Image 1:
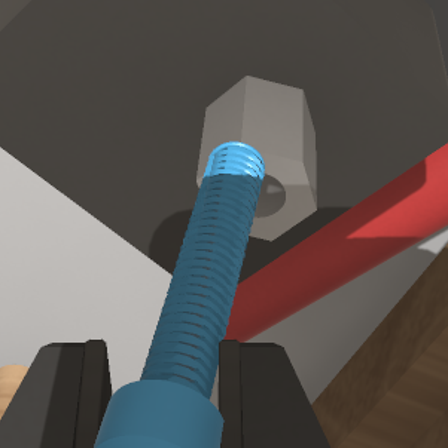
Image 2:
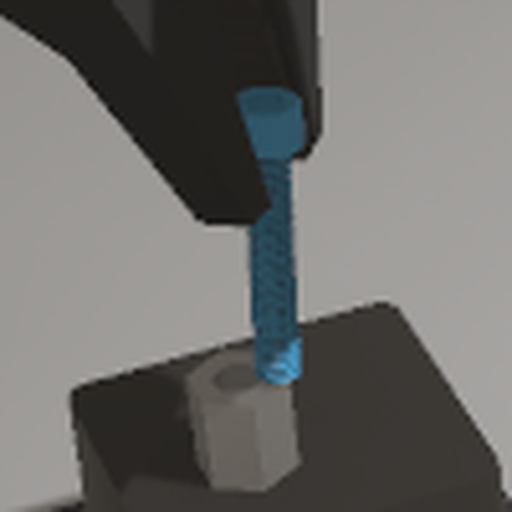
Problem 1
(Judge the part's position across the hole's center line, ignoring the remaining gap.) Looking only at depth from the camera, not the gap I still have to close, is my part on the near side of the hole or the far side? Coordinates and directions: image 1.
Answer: It's on the near side.
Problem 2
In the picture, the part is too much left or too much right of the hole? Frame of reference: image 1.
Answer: Too much left
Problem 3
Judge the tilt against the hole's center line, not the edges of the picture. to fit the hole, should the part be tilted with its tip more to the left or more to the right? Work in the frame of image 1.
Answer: left
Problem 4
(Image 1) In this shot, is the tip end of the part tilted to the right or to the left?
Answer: It's tilted to the right.
